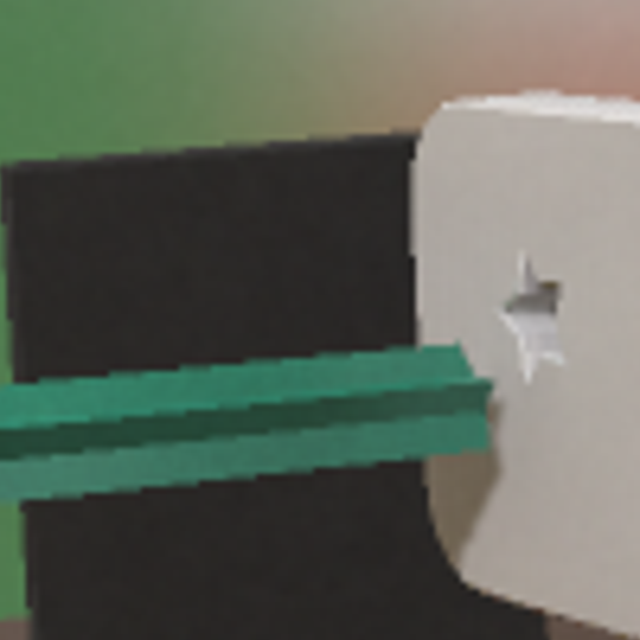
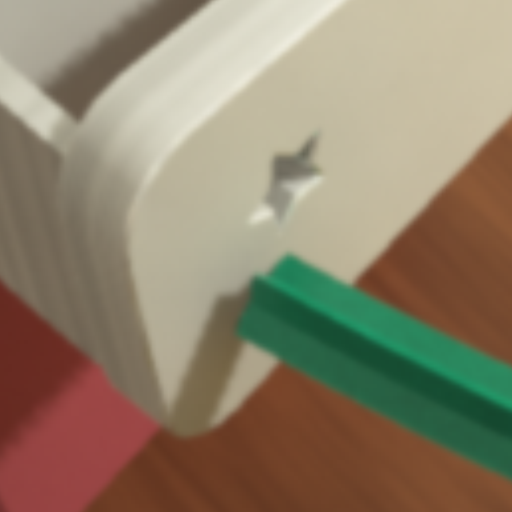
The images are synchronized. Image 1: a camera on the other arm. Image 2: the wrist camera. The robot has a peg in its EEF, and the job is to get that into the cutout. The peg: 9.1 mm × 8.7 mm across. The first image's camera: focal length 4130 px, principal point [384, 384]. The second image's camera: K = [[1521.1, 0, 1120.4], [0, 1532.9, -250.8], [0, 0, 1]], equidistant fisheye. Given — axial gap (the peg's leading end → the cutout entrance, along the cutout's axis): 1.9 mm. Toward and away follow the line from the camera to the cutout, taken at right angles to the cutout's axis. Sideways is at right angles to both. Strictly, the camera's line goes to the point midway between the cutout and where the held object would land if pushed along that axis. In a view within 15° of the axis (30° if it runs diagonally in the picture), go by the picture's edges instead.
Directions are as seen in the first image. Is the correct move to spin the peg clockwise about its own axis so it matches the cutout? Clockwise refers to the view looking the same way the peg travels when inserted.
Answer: no
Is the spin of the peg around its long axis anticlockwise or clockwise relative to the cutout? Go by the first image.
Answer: clockwise
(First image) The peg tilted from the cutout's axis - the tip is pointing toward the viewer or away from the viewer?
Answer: away
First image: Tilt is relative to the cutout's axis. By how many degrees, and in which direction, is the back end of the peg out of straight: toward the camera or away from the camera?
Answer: 6°, toward the camera
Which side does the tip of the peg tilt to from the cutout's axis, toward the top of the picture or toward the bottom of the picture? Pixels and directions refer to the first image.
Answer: down
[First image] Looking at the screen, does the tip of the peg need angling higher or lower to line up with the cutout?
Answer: Higher
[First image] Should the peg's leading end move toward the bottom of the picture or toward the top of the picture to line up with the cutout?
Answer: up
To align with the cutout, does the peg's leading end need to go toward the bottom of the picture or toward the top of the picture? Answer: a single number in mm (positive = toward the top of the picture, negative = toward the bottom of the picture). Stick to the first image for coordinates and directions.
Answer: +6
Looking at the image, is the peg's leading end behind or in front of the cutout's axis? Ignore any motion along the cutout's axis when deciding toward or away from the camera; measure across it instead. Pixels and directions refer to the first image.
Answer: behind
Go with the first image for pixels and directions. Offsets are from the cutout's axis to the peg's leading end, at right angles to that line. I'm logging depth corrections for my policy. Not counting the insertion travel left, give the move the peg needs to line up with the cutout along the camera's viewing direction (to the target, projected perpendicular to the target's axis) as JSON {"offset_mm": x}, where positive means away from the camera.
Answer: {"offset_mm": -8}
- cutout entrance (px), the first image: [533, 318]
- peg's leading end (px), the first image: [471, 402]
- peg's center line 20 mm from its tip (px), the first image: [259, 424]
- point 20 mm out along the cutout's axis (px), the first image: [306, 346]
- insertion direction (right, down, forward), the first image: [0.88, -0.12, 0.46]
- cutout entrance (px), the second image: [290, 183]
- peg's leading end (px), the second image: [260, 297]
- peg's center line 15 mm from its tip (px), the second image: [405, 376]
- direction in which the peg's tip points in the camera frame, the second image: [-0.94, -0.34, 0.03]
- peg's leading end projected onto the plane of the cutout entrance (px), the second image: [244, 285]
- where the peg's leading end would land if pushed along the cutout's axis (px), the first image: [492, 399]
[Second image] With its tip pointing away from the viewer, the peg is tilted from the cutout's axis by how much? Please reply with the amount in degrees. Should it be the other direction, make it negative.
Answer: 0
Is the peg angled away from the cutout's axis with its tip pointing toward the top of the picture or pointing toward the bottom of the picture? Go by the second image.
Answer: down
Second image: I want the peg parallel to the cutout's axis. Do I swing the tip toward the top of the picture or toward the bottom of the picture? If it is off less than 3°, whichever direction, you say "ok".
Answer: up
